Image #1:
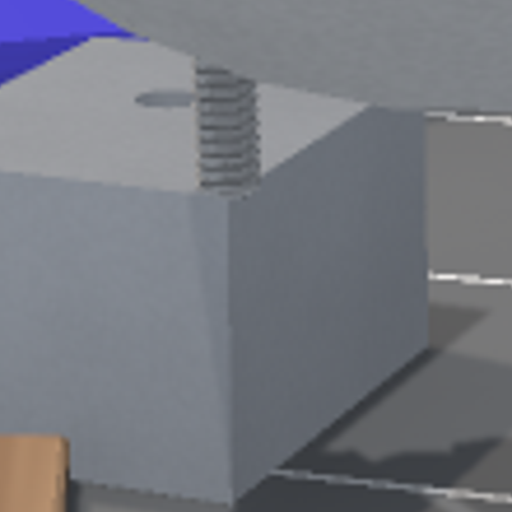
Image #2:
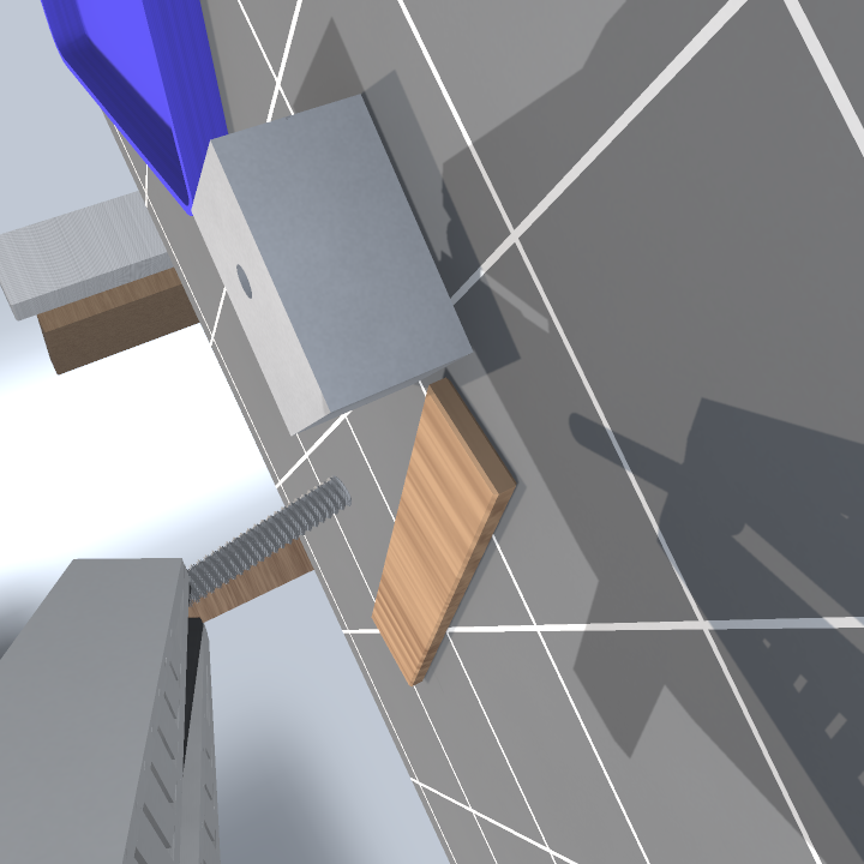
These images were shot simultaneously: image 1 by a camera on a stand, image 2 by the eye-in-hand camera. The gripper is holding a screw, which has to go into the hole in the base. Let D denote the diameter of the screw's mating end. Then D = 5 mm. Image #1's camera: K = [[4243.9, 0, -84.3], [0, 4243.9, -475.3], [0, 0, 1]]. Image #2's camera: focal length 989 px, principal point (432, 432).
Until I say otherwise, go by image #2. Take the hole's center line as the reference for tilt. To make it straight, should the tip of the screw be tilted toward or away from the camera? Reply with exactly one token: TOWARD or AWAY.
TOWARD
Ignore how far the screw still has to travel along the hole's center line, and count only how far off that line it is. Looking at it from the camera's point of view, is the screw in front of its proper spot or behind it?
front
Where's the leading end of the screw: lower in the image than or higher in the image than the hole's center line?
lower
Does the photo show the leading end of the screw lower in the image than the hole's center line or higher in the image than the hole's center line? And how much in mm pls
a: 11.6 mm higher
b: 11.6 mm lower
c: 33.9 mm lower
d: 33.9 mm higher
c
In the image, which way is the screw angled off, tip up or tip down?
Tip up
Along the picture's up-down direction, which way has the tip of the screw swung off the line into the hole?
Upward
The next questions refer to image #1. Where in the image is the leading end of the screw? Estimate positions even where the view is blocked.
(228, 187)
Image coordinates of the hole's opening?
(169, 99)
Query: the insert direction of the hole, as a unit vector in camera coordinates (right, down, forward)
[0.02, 0.99, 0.12]
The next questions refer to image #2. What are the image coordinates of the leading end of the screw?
(342, 489)
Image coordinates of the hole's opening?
(244, 281)
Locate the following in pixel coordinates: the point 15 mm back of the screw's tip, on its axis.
(250, 548)
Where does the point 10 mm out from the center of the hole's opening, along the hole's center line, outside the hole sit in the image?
(185, 302)
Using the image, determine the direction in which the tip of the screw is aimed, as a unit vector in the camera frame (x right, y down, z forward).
[0.79, -0.50, 0.36]
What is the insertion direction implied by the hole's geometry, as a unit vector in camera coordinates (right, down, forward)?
[0.86, -0.39, 0.34]
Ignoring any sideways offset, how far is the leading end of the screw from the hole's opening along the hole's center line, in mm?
4.1 mm
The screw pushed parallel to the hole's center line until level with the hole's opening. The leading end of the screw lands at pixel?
(368, 477)
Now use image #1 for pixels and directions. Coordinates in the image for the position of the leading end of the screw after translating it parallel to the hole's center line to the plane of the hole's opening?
(229, 241)
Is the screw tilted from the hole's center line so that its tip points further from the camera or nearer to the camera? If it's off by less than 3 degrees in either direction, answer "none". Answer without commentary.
further
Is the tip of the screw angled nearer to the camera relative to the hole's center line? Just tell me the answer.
no
